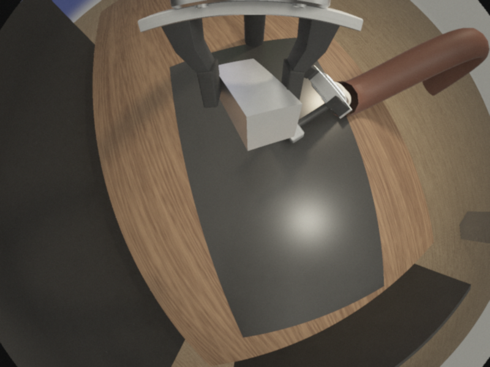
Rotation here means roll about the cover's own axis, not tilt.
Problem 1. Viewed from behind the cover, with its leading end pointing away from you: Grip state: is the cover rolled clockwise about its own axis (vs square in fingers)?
no
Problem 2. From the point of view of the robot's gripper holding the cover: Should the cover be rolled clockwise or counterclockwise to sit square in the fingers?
clockwise
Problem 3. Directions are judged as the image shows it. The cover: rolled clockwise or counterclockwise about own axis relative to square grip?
counterclockwise
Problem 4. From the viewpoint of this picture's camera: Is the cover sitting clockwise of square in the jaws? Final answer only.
no
